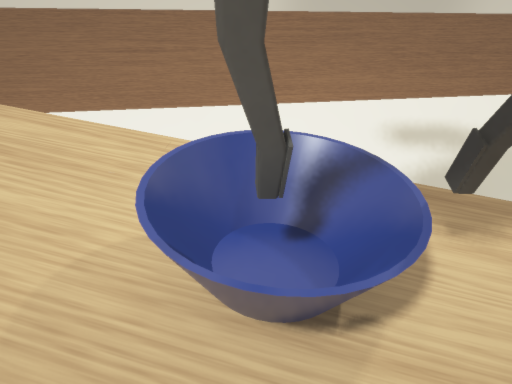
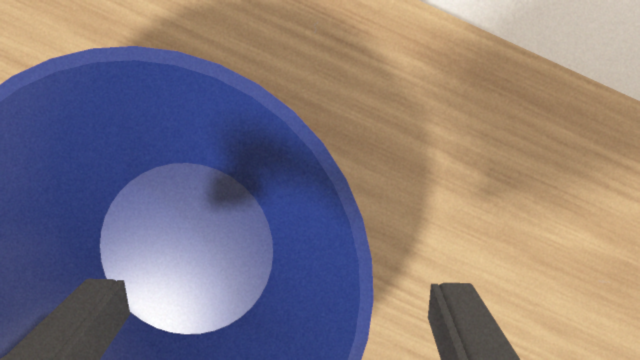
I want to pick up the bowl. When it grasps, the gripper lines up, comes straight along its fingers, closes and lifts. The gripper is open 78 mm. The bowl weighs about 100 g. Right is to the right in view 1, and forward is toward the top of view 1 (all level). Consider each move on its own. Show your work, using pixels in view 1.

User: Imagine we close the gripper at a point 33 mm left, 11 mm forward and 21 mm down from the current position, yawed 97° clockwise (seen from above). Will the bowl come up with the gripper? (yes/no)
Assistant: Open fingertips: (281, 167) and (294, 260)
Their height above the table: 26 mm
Way in: a finger hits the bowl at (265, 131).
Answer: no

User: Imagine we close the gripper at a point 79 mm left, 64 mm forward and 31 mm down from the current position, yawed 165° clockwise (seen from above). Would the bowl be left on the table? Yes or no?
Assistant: Open fingertips: (138, 177) and (263, 159)
Their height above the table: 15 mm
Way in: clear.
Between the pads: nothing. They close 18 mm to the side of it.
Answer: Yes
